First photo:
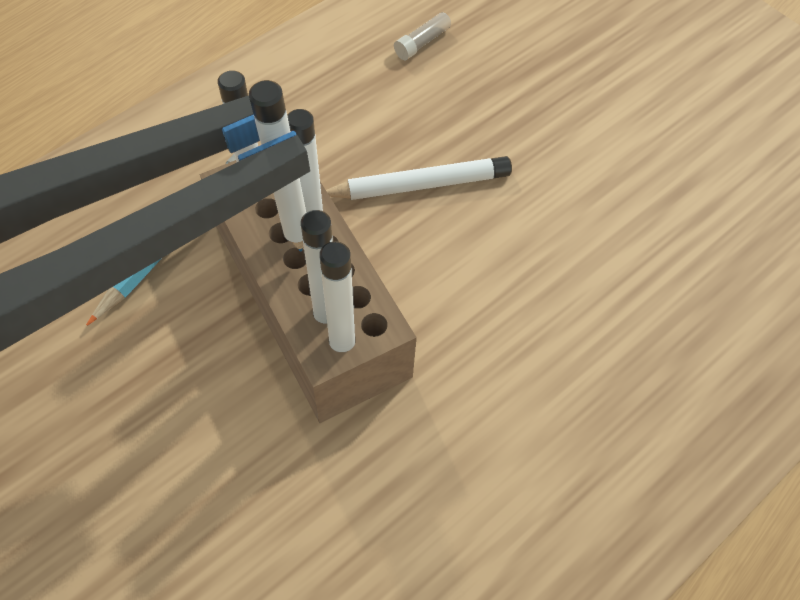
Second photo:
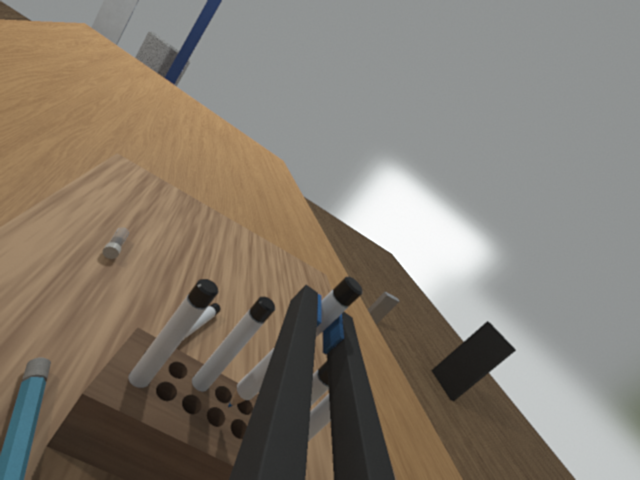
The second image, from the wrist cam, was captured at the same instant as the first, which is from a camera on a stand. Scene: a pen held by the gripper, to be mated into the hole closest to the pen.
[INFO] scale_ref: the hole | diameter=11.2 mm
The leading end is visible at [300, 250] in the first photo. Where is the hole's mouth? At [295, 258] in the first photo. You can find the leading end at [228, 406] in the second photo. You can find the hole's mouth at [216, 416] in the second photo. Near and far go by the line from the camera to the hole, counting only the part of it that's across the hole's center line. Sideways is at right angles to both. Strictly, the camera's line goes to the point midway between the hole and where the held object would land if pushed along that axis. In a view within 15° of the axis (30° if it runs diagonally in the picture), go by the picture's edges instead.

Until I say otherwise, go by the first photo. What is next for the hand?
Tilt the pen's rear end 2 degrees to the right and 3 degrees further from the camera, pivoting on its leading end. Move the pen 0.28 cm to the left and 0.15 cm further from the camera. Then guide it straight in.
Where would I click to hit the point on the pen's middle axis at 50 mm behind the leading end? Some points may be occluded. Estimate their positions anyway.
[286, 184]
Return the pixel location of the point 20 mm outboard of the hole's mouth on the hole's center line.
[291, 232]
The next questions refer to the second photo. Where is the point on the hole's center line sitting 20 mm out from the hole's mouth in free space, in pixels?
[236, 394]
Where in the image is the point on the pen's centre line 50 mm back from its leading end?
[284, 352]
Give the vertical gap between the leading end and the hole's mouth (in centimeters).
0.80 cm
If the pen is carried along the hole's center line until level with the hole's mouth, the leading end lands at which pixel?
[220, 415]
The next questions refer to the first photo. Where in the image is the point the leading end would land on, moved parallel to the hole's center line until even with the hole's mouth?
[302, 260]
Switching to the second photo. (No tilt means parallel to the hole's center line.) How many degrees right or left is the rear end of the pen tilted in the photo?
3° right.
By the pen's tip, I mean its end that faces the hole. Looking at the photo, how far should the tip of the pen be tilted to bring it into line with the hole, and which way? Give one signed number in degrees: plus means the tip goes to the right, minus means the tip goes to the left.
3°
